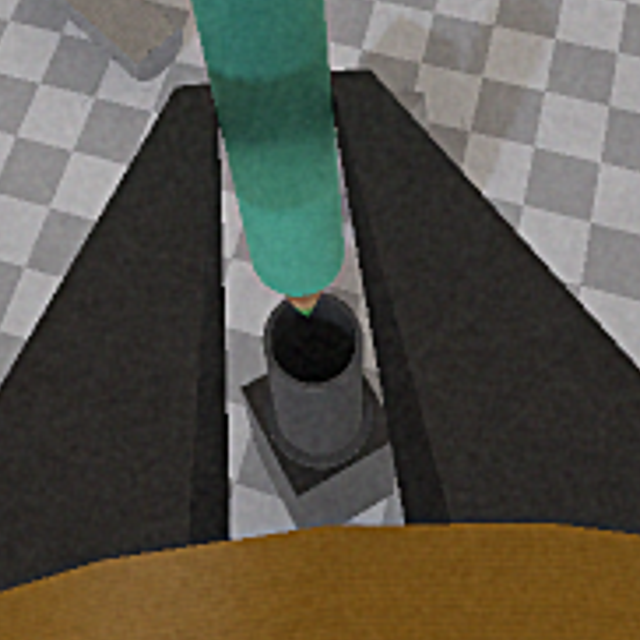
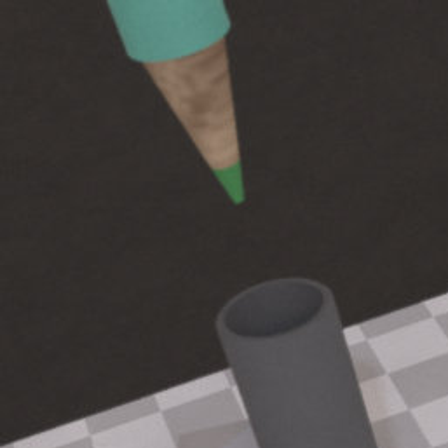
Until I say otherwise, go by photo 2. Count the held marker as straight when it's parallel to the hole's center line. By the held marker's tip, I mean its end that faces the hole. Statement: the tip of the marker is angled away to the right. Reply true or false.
true
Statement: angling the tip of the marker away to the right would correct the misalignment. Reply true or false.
false
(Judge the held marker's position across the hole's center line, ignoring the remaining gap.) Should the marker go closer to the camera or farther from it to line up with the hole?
Farther
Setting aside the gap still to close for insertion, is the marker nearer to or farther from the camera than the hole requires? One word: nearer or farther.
nearer
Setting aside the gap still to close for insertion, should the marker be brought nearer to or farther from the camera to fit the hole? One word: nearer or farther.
farther
